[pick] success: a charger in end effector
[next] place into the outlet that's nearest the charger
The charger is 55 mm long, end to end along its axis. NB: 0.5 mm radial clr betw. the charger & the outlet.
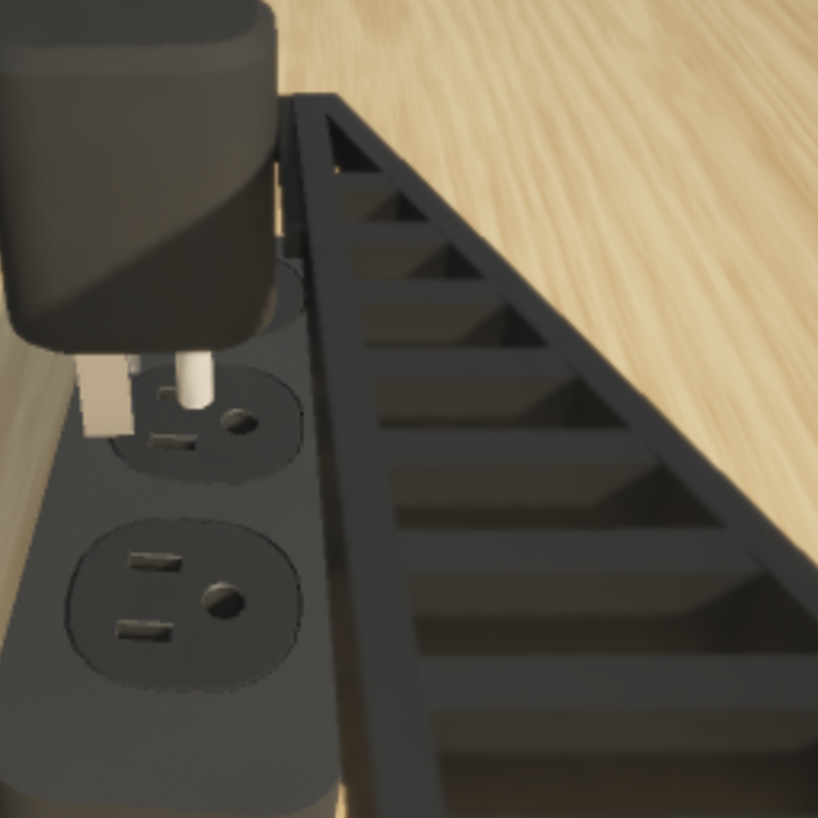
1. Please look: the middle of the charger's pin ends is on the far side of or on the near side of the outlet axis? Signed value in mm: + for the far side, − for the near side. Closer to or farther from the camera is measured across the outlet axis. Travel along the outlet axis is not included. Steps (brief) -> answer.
Leading end at (151,400), outlet at (184,598)
Gap along the axis ≈ 32.1 mm
Pushed straight in, it lands at (152,562)
Its miss has a component of 36.2 px to the far side
Scale that way ≈ 5.26 px/mm
Offset = 36.2 / 5.26 = 6.9 mm
So: 6.9

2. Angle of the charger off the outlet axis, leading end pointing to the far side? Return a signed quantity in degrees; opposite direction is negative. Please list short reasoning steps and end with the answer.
If it were straight, the charger would be seen about 49° from end-on
It's seen about 49° from end-on
Its top leans 49 - 49 = 0°
So: 0

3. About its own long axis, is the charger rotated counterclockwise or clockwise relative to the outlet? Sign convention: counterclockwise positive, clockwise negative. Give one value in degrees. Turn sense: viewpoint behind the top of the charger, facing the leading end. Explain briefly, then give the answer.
Across its leading end, its midline runs from (91,401) to (212,399)
Matched to the outlet, that would run from (91,399) to (212,402)
So it's rolled about 4° counterclockwise
So: 4

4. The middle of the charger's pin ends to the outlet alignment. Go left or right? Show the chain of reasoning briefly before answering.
Leading end at (151,400), outlet at (184,598)
Gap along the axis ≈ 32.1 mm
Pushed straight in, it lands at (152,562)
Its miss has a component of 32.5 px left
Scale that way ≈ 6.71 px/mm
Offset = 32.5 / 6.71 = 4.8 mm
So: right

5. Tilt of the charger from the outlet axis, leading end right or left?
right

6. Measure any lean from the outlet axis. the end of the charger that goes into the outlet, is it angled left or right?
right

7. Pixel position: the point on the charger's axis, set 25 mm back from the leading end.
(140,246)

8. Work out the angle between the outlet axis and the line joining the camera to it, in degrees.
40

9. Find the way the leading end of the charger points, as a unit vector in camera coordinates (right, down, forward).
[0.01, 0.81, 0.58]

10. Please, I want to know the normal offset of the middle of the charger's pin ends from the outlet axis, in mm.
8.4
